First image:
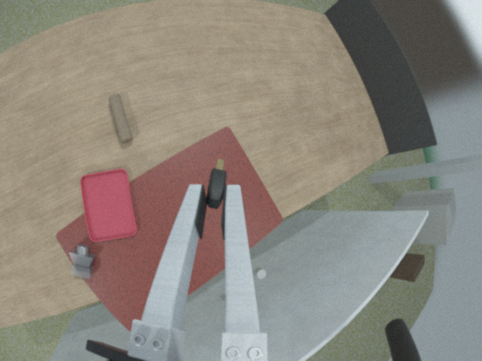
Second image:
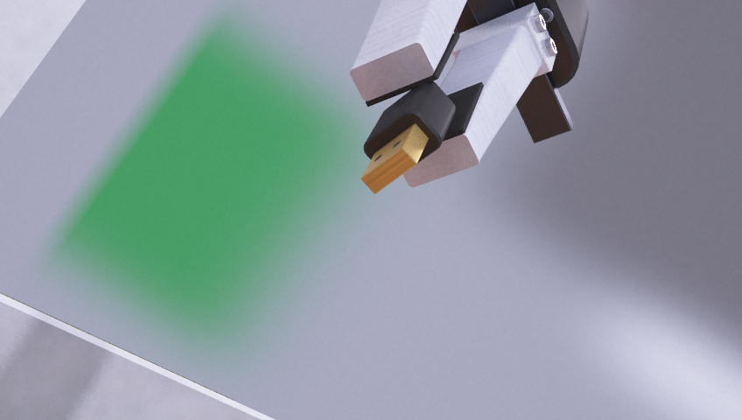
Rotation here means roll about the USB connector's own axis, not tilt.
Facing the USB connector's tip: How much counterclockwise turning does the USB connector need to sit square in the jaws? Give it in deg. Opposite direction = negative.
-15

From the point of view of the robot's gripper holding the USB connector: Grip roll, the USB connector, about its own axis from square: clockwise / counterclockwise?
clockwise

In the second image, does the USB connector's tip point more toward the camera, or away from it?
toward

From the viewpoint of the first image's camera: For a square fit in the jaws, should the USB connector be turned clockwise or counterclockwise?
counterclockwise
